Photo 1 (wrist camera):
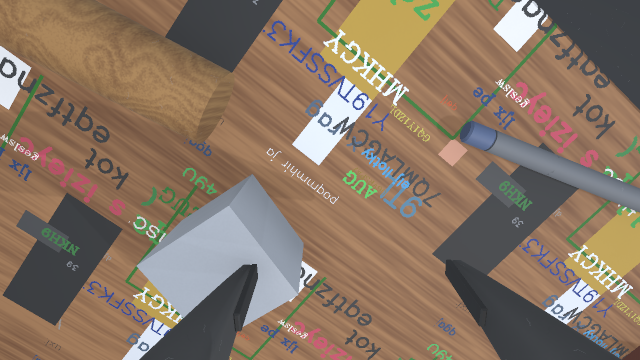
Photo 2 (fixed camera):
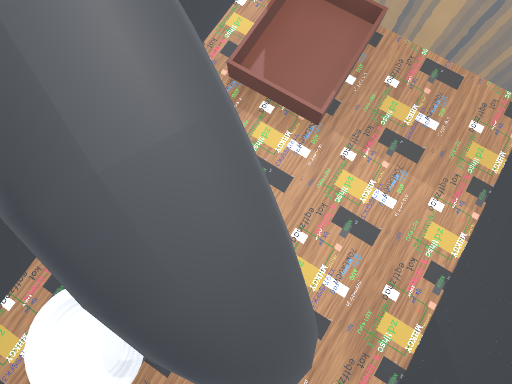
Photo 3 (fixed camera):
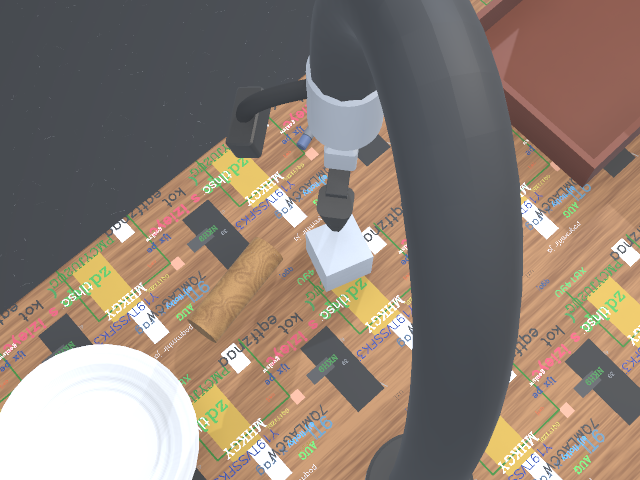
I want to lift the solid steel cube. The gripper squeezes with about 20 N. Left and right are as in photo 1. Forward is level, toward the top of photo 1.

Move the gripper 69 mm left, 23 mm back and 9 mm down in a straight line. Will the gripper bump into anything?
Yes
